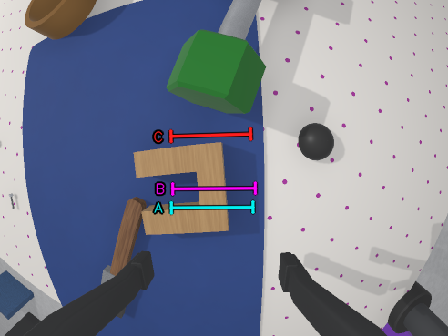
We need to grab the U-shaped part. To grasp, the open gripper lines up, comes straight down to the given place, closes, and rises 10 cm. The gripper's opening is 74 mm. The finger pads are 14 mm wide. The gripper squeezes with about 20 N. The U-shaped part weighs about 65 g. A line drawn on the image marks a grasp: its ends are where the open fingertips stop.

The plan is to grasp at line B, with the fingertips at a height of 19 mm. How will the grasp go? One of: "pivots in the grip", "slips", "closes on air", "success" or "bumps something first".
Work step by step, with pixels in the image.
Open fingertips: [172, 188] and [255, 188]
Way in: clear.
The fingers overlap it by 5 mm from their tips.
Width at the pads: 23 mm
Once gripped, the pads press on it head-on.
Weight: about 65 g
Center of mass: [187, 188], 24 mm horizontally from the middle of where it's gripped
The pads can hold that.
Answer: success
